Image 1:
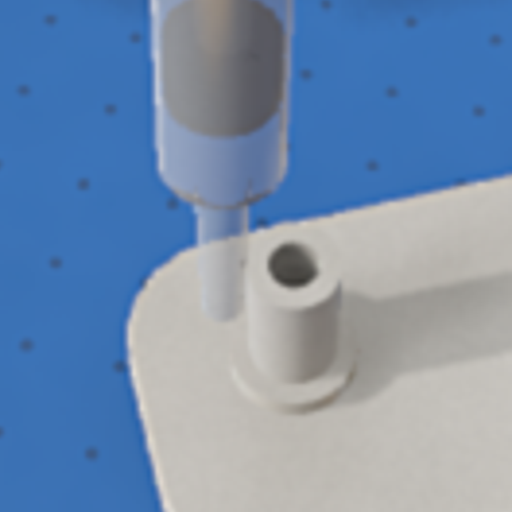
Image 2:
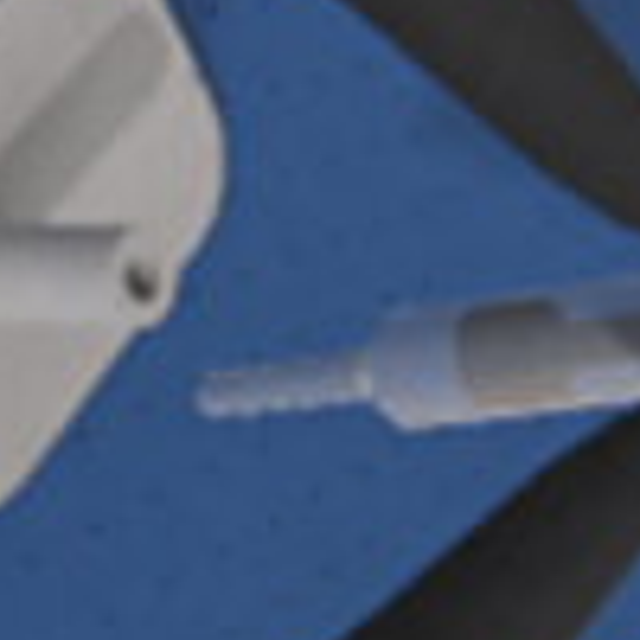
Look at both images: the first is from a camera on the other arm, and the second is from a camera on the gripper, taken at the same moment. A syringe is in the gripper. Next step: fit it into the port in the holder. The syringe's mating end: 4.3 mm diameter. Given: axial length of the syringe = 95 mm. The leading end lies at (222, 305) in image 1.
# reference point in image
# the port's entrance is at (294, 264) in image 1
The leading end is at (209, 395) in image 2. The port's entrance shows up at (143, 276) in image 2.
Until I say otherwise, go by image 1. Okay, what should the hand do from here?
Swing the syringe's back end 10° nearer to the camera, pivoting on its leading end. Move the syringe 6 mm to the right and 8 mm further from the camera. Then push it straight in.
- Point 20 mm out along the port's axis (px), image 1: (295, 149)
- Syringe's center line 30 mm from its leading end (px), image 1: (222, 58)
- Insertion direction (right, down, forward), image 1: [-0.04, 0.46, 0.89]
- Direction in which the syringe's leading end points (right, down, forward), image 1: [-0.07, 0.60, 0.79]
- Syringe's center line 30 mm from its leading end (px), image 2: (521, 353)
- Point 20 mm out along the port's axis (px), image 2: (351, 283)
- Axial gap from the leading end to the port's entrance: 8 mm
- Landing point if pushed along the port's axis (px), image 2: (128, 391)
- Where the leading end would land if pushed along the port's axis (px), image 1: (225, 345)
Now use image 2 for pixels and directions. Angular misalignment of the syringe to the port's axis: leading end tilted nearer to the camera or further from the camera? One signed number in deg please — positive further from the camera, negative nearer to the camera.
3
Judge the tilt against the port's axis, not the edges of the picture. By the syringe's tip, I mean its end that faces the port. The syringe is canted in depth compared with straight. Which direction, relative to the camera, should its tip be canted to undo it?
Toward the camera
